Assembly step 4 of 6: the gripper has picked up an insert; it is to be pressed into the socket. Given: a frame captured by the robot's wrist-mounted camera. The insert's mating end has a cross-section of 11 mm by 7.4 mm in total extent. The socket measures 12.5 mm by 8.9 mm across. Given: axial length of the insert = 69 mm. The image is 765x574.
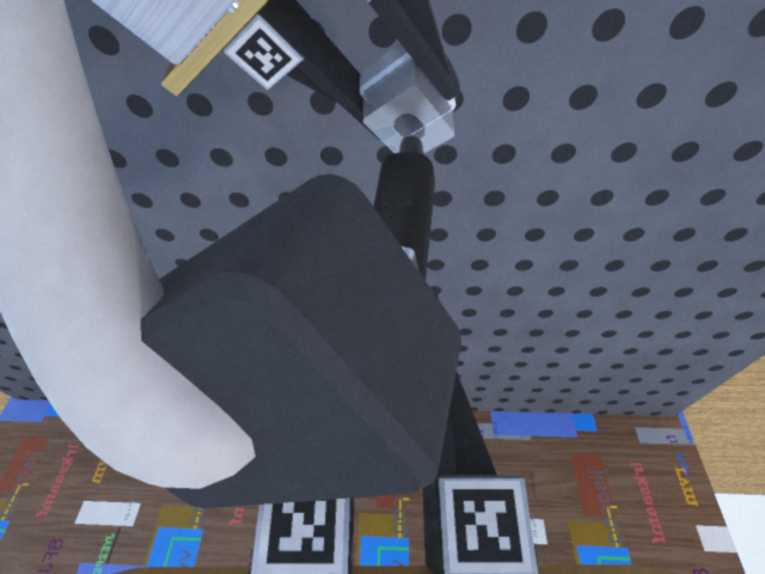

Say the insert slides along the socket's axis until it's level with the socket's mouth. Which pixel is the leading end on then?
[411, 131]

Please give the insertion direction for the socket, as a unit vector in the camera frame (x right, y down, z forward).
[0.00, -0.88, 0.47]

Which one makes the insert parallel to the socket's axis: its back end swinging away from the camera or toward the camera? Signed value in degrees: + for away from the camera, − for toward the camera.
3

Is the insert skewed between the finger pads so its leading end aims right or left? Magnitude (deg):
Right, 8 degrees

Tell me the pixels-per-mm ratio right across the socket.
2.9

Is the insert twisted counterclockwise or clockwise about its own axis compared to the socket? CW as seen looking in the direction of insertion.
Clockwise

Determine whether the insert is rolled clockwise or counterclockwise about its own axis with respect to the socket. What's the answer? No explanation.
Clockwise

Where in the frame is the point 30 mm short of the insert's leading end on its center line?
[402, 217]

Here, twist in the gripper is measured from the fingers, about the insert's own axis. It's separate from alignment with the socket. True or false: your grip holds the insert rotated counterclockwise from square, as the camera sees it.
True

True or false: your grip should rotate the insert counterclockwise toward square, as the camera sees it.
False

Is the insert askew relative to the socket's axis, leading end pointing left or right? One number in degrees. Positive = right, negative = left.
8

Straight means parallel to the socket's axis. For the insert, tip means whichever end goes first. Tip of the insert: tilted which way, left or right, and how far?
8° to the right

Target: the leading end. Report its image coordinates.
[412, 148]

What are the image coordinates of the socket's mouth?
[409, 128]

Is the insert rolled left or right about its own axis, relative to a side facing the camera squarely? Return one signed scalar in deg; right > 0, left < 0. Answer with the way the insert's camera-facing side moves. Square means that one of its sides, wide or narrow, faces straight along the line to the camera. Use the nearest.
-14

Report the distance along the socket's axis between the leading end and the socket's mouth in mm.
8.0 mm

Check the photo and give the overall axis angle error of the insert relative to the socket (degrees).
8 degrees
